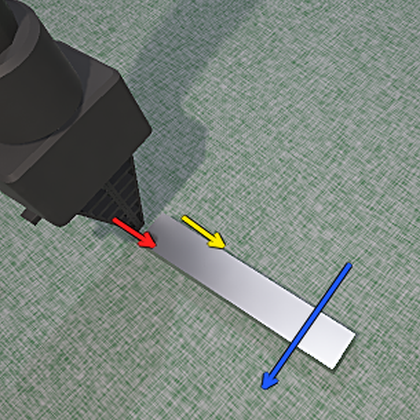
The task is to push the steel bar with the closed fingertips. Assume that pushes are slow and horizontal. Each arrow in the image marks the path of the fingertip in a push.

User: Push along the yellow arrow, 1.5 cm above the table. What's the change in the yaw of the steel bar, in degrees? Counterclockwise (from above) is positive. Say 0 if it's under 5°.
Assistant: 0
